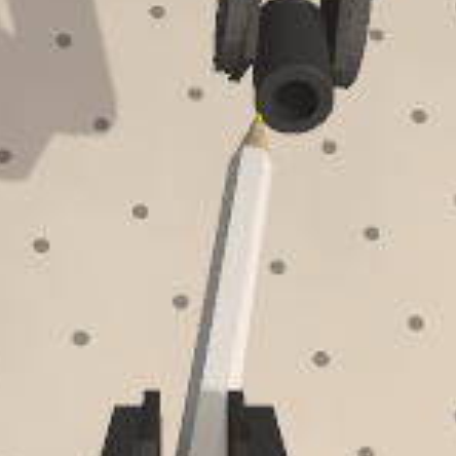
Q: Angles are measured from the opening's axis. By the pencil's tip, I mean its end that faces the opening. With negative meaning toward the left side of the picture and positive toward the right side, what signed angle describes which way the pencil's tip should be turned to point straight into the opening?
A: -8°
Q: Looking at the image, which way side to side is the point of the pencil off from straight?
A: Right
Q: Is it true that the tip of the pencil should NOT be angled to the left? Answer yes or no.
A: no
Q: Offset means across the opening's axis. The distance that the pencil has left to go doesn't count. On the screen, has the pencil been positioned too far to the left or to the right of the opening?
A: It has been positioned too far to the left.
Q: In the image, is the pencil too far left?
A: Yes
